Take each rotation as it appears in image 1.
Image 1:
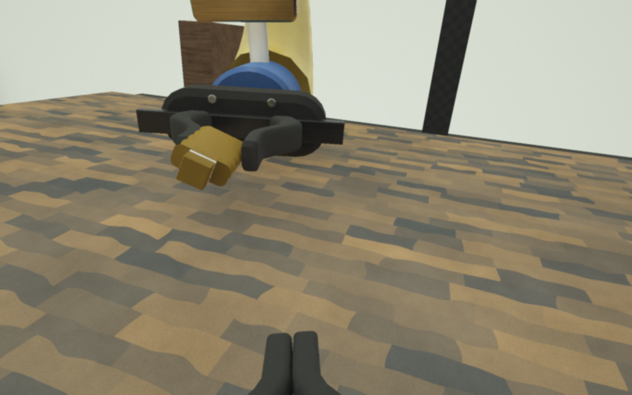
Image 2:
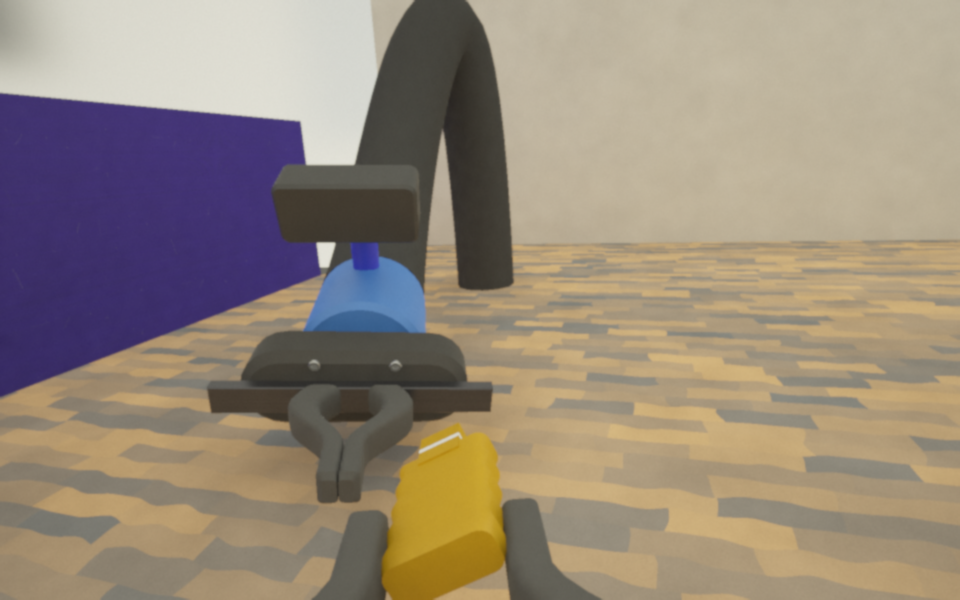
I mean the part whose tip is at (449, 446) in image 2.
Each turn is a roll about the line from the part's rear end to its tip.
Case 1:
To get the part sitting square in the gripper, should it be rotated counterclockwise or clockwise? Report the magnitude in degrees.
23 deg counterclockwise
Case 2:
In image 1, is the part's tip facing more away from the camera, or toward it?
toward
